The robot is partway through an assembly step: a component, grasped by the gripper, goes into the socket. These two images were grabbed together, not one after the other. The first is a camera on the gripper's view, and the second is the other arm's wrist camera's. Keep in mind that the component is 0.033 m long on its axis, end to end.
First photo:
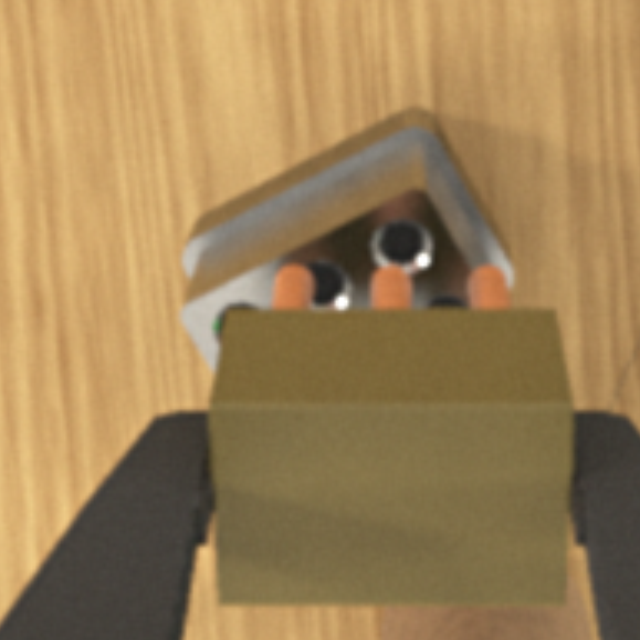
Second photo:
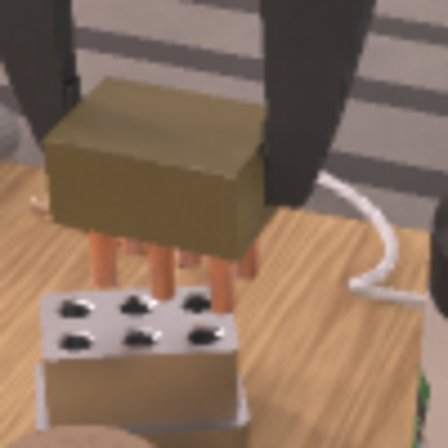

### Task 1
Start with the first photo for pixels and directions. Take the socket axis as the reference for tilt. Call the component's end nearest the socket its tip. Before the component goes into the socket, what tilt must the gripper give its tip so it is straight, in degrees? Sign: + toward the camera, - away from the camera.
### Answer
-6°
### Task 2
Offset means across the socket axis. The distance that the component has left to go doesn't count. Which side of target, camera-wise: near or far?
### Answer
Near.
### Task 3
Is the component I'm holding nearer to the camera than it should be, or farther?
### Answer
It's nearer than it should be.
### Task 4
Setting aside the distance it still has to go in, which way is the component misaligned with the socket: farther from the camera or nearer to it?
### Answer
Nearer
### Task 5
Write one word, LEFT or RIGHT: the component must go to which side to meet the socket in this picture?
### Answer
LEFT
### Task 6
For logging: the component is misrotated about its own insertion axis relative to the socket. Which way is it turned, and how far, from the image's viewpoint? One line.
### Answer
clockwise 29 degrees
